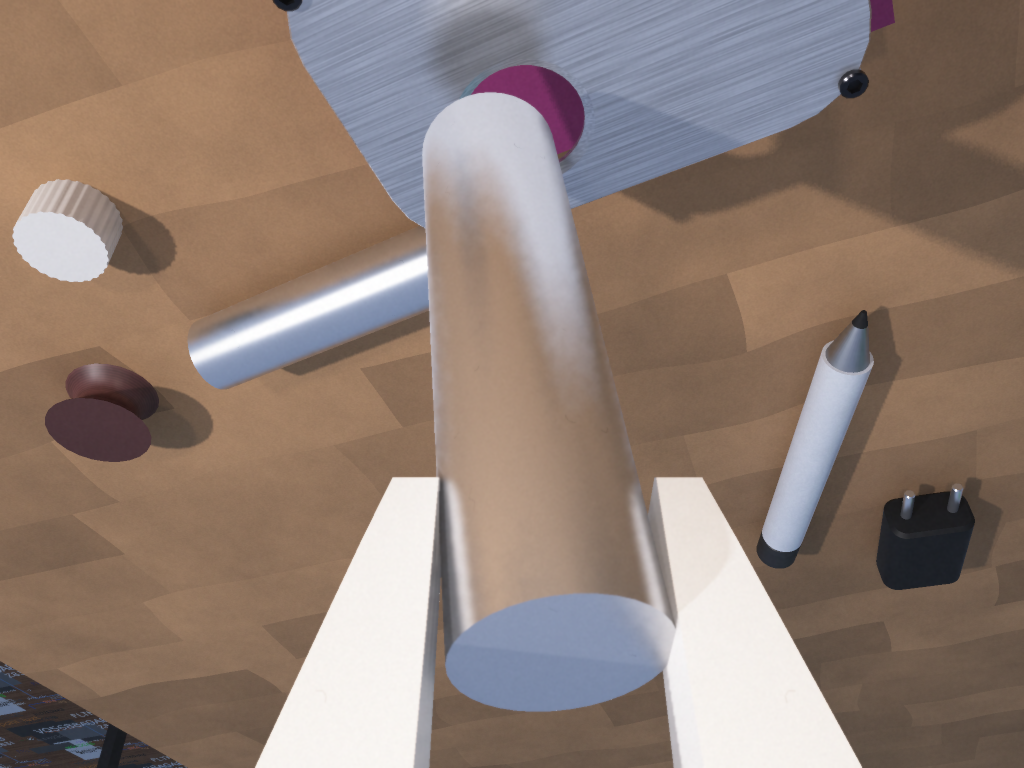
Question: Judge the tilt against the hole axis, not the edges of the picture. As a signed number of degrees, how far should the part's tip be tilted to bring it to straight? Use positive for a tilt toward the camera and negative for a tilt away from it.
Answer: +2.7°
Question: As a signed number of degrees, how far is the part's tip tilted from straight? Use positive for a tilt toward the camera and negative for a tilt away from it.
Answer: -2.7°
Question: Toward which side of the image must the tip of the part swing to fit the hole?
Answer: Right
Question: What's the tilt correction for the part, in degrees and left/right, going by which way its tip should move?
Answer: 4.2° right
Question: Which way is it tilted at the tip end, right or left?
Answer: left
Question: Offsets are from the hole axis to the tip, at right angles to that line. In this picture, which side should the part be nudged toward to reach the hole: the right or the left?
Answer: It should be nudged toward the right.
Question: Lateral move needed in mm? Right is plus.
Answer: 7.2 mm
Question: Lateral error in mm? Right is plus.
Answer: -7.2 mm
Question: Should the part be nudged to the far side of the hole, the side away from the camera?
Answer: Yes
